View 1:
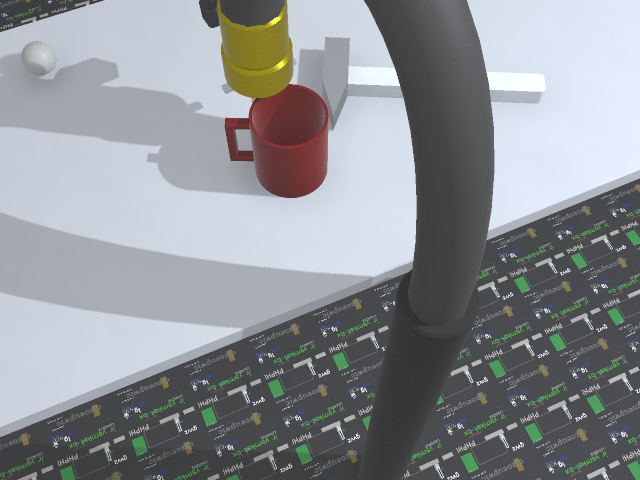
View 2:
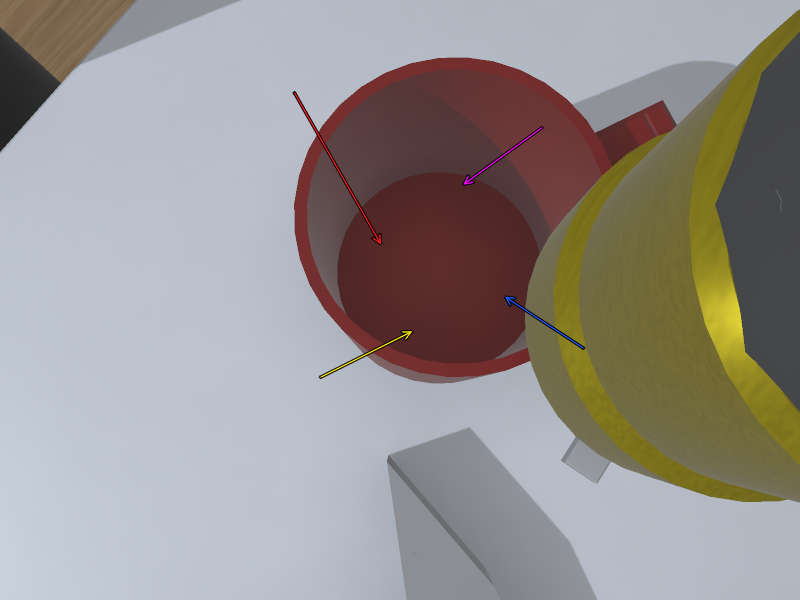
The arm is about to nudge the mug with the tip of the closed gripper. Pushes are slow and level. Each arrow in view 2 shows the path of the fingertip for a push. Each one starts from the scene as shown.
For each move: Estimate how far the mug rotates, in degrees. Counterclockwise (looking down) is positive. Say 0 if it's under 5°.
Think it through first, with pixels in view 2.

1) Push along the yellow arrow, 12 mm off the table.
Center of mass: (460, 245)
Path: (320, 377) to (411, 331)
Looking along the push, its line passes 17 mm right of the center of mass.
Pushing on the right turns it counterclockwise.
Answer: 13

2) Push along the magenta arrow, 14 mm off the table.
Center of mass: (460, 245)
Path: (542, 127) to (464, 183)
Looking along the push, its line passes 22 mm right of the center of mass.
Pushing on the right turns it counterclockwise.
Answer: 8
